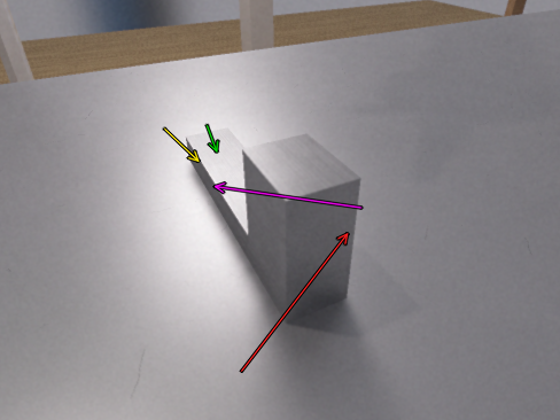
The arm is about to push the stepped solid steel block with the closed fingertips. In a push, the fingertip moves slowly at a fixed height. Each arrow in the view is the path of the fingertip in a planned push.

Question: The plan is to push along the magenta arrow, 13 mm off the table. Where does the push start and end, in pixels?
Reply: From (361, 207) to (215, 186)

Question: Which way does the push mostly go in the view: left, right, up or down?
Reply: left

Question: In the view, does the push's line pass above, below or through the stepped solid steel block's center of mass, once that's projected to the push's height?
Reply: Above it

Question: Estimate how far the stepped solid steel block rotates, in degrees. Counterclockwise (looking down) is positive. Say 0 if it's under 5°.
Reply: 26
